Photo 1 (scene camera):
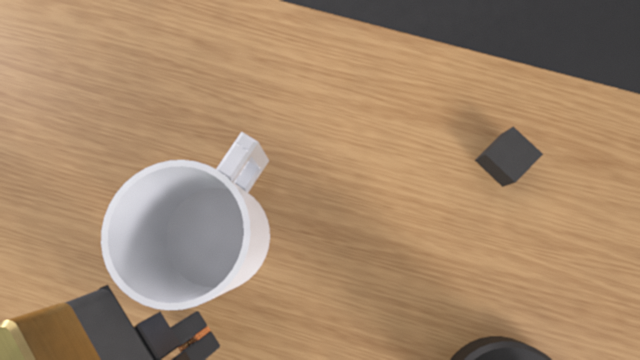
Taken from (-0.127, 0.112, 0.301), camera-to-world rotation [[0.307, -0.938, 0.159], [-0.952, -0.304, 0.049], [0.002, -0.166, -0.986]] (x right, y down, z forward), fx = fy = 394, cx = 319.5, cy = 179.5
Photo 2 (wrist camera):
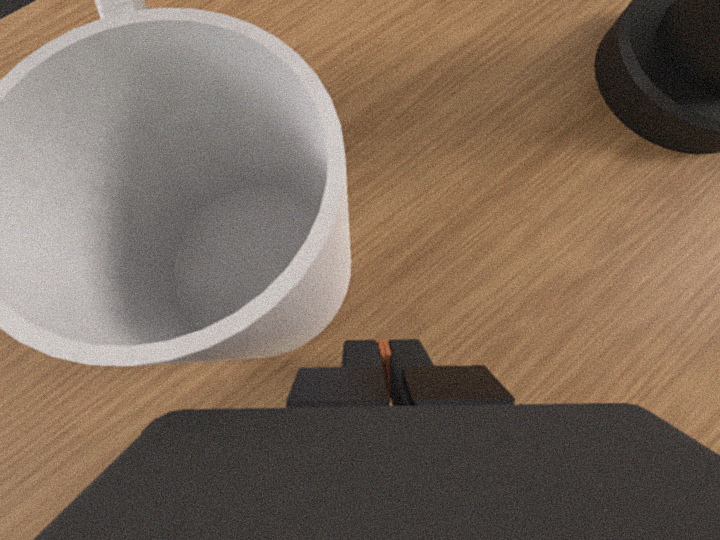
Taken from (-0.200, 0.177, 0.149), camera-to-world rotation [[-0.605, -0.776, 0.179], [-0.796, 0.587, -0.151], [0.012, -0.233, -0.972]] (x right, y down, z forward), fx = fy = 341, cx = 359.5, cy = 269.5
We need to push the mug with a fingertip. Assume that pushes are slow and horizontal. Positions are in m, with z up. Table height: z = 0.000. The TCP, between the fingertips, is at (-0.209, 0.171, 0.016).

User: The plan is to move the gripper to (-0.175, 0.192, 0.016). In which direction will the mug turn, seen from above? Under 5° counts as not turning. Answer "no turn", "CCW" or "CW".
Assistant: CW

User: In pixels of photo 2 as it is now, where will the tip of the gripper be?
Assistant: (287, 324)

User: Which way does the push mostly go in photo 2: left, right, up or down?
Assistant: left

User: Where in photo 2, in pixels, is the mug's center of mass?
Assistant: (227, 225)
